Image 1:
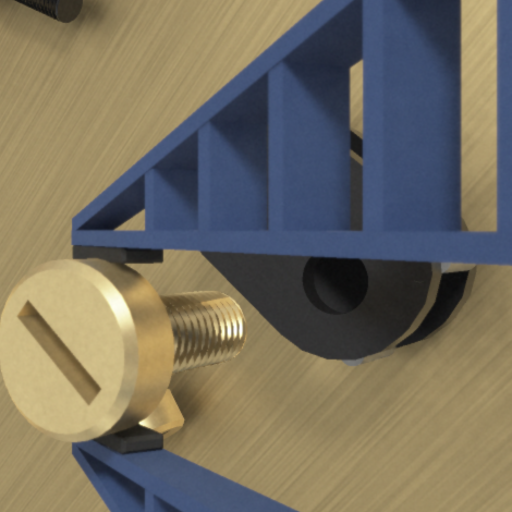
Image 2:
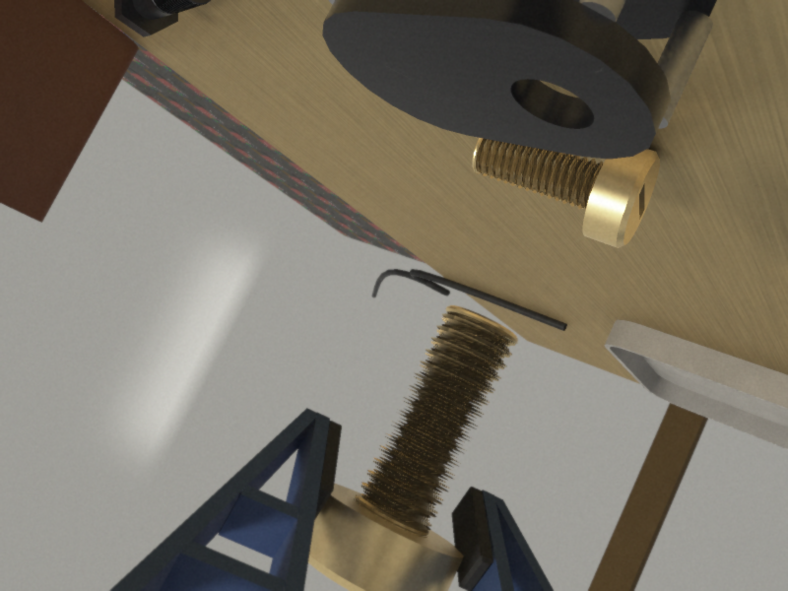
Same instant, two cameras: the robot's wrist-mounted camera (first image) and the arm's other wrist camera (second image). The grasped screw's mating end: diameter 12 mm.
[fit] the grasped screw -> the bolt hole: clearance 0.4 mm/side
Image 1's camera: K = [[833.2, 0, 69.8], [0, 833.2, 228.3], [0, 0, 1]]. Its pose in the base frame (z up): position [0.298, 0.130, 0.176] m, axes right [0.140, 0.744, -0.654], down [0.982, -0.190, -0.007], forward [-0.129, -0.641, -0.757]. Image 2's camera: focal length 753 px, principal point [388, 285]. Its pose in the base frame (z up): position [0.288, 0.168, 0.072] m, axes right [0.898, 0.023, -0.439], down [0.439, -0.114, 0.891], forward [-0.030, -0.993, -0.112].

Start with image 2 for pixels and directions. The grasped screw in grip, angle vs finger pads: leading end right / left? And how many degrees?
1° right
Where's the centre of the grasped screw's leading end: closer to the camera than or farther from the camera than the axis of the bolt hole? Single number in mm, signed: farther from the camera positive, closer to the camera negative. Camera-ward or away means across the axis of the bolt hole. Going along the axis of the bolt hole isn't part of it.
8.0
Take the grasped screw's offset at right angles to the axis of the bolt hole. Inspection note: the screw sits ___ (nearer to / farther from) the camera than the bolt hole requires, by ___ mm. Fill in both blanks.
Farther from, 8.0 mm
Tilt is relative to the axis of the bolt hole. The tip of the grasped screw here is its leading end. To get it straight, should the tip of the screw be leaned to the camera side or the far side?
Lean it 2° to the camera side.
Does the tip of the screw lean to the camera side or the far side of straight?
It leans to the far side, by 2°.
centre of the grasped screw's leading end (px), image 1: [215, 326]
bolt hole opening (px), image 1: [334, 280]
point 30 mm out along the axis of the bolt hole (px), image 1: [255, 288]
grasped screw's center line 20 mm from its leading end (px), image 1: [146, 337]
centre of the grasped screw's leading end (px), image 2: [482, 322]
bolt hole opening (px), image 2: [551, 104]
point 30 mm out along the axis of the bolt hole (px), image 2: [461, 293]
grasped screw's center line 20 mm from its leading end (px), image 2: [424, 446]
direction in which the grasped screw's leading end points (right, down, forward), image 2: [0.44, -0.89, 0.15]
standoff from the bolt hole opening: 31.4 mm
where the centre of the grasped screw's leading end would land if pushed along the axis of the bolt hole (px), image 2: [570, 137]
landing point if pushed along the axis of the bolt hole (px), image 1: [301, 313]
